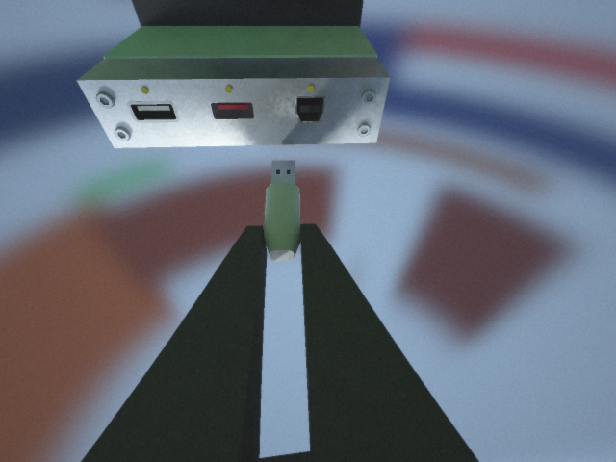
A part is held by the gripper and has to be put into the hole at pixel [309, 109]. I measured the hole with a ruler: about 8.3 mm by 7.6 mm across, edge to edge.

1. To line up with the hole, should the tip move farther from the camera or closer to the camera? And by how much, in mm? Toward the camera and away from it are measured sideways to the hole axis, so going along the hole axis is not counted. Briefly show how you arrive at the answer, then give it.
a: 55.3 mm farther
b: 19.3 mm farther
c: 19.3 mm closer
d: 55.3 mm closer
Tip at (284, 167), hole at (309, 109)
Gap along the axis ≈ 2.8 mm
Pushed straight in, it lands at (284, 162)
Its miss has a component of 51.4 px farther from the camera
Scale that way ≈ 2.66 px/mm
Offset = 51.4 / 2.66 = 19.3 mm
Answer: c
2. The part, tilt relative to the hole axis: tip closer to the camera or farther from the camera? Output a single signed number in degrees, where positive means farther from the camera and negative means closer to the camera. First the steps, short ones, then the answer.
If it were straight, the part would be seen about 35° from end-on
It's seen about 46° from end-on
Its rear end leans 46 - 35 = 11° farther from the camera, so its tip points closer to the camera
Answer: -11
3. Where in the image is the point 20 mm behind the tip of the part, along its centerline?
(283, 212)
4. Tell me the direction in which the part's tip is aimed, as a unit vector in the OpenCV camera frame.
[-0.03, -0.86, 0.52]
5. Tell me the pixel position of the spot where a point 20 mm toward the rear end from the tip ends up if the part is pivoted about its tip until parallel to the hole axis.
(284, 204)
